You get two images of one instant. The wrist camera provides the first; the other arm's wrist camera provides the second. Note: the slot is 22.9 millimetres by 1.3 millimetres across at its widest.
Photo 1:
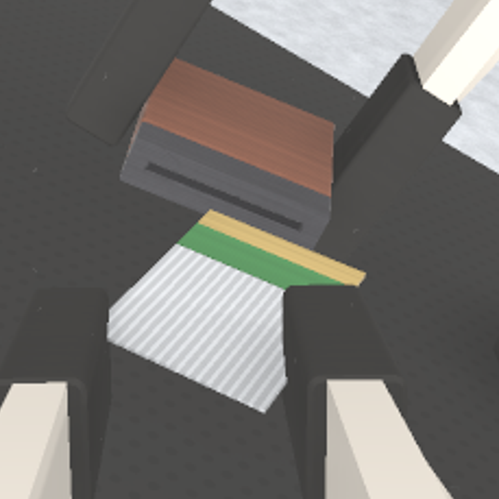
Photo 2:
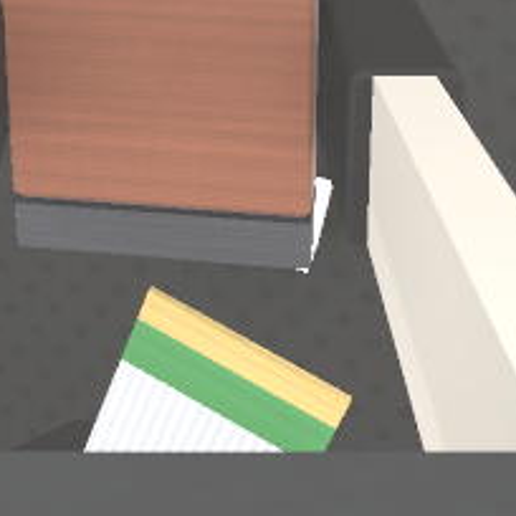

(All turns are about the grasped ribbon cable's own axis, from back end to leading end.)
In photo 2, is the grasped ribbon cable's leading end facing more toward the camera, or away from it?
Toward
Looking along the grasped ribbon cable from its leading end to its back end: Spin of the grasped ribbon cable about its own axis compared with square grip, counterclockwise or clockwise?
Counterclockwise
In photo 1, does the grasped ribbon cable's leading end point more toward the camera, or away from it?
Away
